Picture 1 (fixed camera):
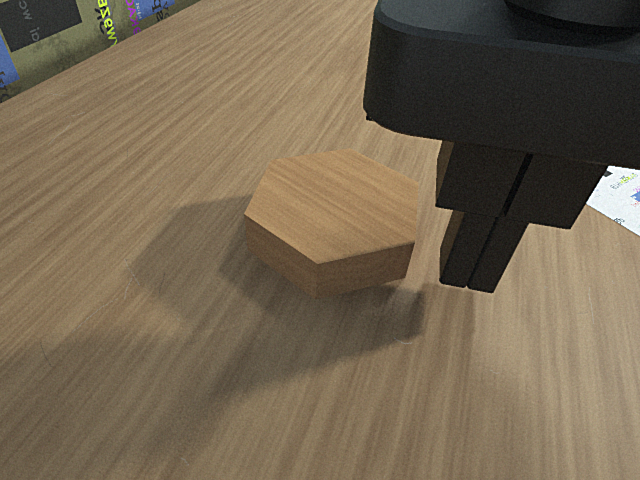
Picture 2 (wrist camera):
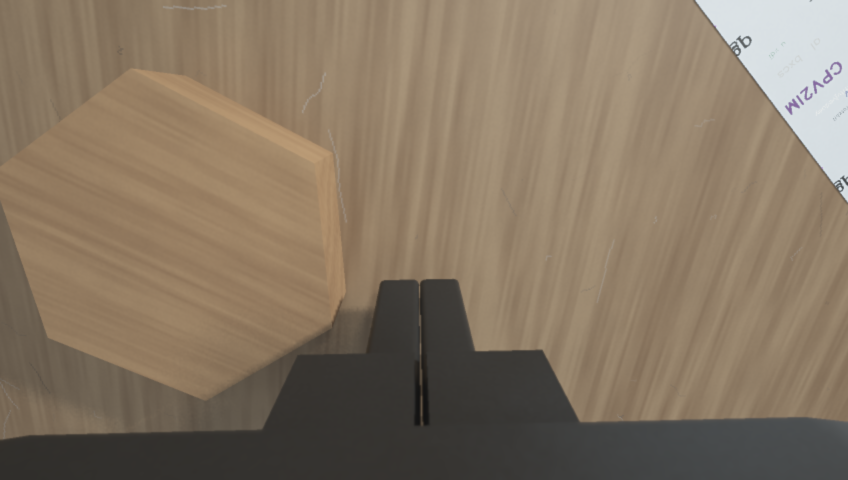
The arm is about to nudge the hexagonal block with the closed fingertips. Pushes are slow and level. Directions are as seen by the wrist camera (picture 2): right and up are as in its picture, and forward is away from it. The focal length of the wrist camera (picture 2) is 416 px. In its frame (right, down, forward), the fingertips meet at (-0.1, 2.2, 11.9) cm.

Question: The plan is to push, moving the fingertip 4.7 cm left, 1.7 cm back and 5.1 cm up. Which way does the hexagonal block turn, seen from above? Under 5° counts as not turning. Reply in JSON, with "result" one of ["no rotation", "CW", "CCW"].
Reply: {"result": "CCW"}

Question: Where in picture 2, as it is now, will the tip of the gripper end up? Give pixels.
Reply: (226, 121)

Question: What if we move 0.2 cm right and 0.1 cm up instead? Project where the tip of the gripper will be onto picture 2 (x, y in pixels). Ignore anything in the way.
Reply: (427, 311)

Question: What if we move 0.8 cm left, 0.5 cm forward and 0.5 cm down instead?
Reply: (392, 328)

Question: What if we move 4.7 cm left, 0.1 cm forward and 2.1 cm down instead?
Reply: (256, 386)
